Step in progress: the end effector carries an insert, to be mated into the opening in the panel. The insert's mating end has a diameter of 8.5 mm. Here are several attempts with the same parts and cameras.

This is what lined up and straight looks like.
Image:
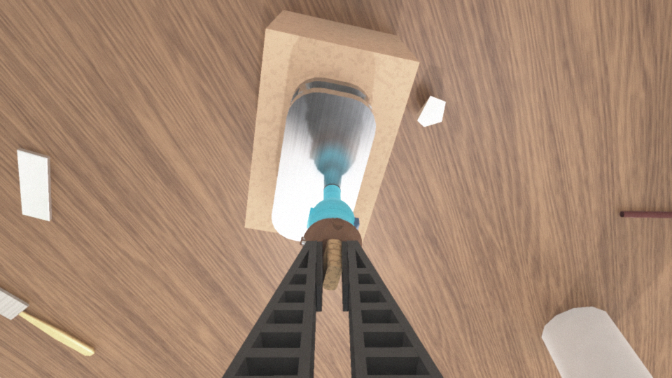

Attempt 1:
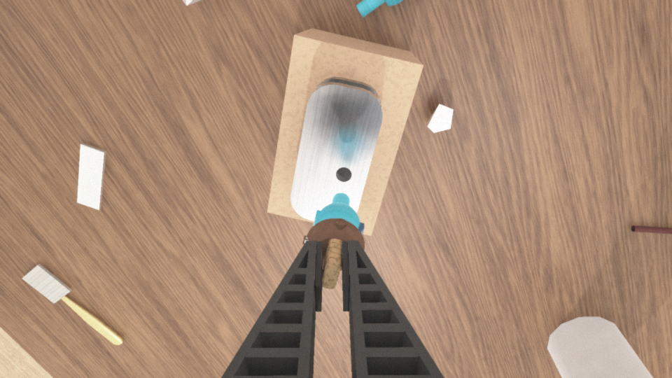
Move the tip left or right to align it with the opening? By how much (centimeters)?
0.1 cm left

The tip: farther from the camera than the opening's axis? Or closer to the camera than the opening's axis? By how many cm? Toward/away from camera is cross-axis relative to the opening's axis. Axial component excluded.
0.1 cm farther

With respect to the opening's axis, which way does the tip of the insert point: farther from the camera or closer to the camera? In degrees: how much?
0°
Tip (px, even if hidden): (341, 200)
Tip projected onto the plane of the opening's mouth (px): (344, 177)

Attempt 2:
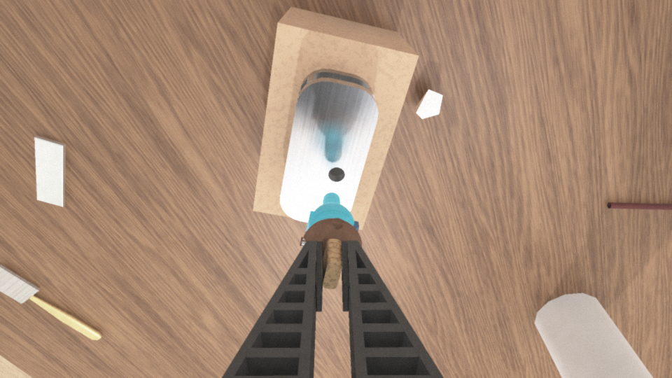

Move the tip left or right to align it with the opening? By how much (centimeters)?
0.3 cm right

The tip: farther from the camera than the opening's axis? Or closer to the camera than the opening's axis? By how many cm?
0.4 cm farther

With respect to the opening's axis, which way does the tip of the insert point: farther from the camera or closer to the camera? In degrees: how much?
5° farther
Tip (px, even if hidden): (331, 199)
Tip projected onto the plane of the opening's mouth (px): (331, 181)

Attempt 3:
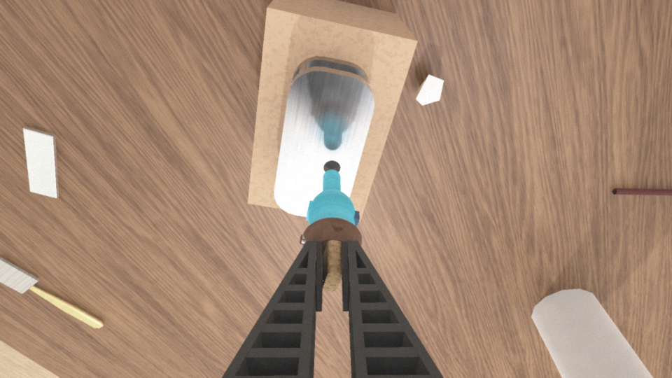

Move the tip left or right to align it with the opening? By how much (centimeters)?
0.0 cm

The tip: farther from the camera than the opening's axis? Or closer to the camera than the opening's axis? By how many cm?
0.3 cm closer

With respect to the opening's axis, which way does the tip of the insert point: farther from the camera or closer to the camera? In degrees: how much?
8° closer
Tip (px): (331, 176)
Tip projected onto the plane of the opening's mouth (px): (331, 162)

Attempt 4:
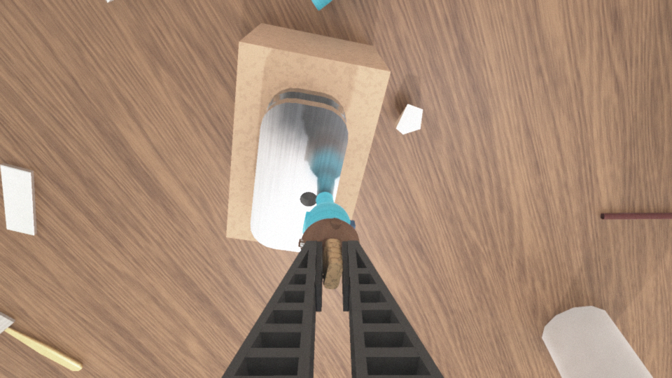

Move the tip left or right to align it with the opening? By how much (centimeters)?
0.8 cm left

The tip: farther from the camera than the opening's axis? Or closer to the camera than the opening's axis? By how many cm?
0.1 cm closer

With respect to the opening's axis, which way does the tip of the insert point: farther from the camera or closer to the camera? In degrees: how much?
4° farther
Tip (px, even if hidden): (324, 199)
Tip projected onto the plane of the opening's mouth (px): (324, 197)

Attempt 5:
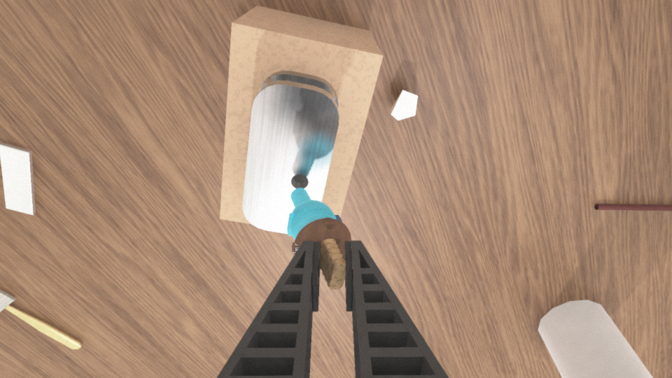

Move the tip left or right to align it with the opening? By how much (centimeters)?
0.0 cm

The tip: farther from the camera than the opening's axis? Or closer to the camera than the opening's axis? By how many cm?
0.2 cm farther

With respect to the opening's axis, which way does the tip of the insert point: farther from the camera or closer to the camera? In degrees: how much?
4° farther
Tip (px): (298, 195)
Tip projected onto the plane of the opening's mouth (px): (300, 185)

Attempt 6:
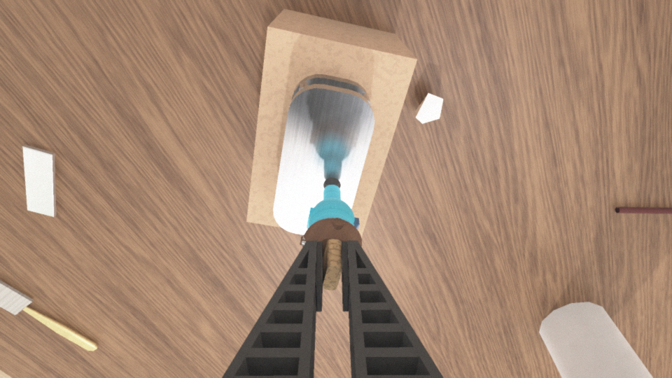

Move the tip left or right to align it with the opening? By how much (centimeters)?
0.0 cm

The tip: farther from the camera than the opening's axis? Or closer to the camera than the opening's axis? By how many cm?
0.0 cm

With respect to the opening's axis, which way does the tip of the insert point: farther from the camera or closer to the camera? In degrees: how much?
0°
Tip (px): (332, 191)
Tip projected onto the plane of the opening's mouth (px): (332, 185)

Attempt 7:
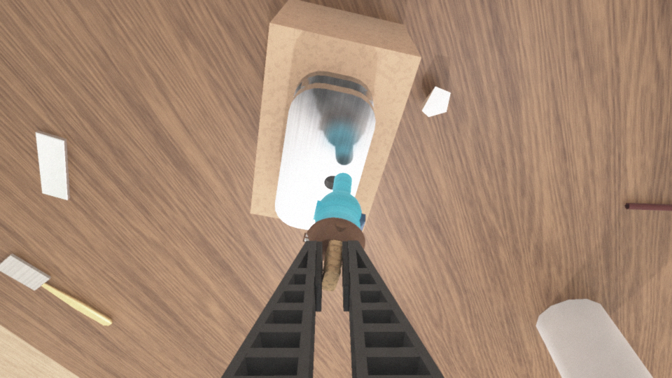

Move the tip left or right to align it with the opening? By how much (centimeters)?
0.5 cm left

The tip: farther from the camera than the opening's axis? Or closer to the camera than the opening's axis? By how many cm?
0.8 cm closer

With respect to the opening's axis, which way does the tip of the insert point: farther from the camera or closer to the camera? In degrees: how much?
6° closer
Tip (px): (343, 179)
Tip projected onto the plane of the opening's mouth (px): (343, 170)
